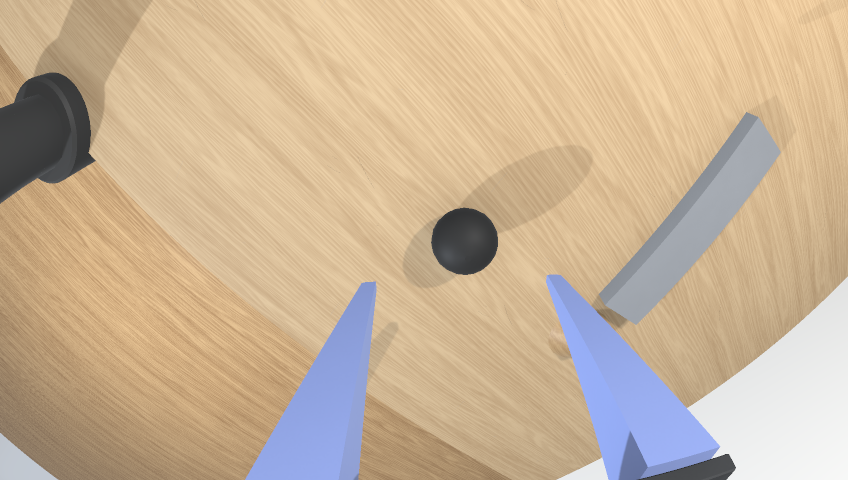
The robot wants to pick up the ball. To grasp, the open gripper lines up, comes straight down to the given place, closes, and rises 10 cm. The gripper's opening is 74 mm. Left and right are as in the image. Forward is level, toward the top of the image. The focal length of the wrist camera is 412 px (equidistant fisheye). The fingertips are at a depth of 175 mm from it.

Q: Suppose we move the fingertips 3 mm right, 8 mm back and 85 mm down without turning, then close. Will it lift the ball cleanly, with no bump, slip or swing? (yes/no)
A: no

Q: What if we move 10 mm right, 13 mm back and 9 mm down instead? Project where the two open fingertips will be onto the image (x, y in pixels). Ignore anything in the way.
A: [400, 296] and [556, 289]

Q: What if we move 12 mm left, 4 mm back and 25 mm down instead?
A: [357, 262] and [509, 257]
